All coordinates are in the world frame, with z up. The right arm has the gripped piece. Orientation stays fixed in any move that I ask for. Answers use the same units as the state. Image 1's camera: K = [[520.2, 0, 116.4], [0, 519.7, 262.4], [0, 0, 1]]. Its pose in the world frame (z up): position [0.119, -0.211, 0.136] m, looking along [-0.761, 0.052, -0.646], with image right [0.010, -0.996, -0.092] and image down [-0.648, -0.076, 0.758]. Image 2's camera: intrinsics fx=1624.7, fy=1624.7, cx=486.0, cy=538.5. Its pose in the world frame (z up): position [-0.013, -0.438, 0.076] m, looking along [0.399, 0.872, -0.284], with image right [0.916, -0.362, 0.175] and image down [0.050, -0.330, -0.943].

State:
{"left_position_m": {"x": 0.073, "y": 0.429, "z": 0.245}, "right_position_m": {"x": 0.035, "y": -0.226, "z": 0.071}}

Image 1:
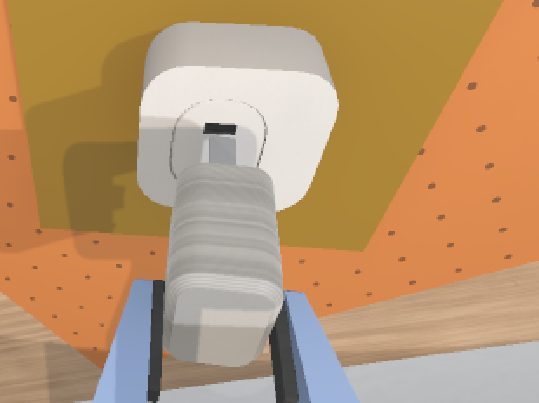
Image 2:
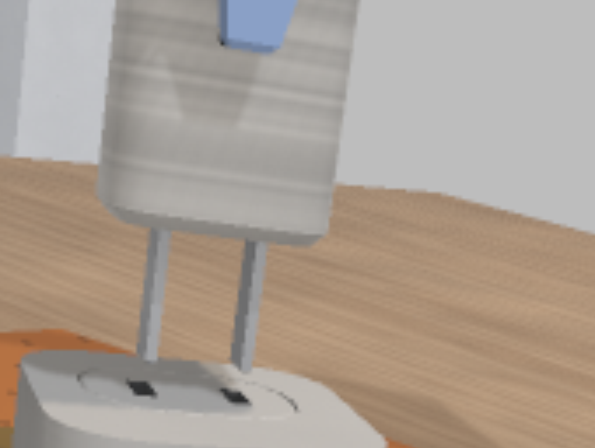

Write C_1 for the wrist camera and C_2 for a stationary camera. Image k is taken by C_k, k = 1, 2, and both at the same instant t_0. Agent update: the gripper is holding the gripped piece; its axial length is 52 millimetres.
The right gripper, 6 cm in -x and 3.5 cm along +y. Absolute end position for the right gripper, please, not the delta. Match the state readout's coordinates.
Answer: {"x": -0.025, "y": -0.191, "z": 0.071}

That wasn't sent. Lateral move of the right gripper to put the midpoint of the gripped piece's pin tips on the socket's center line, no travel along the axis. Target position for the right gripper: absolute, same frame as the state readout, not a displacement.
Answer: {"x": 0.035, "y": -0.226, "z": 0.071}
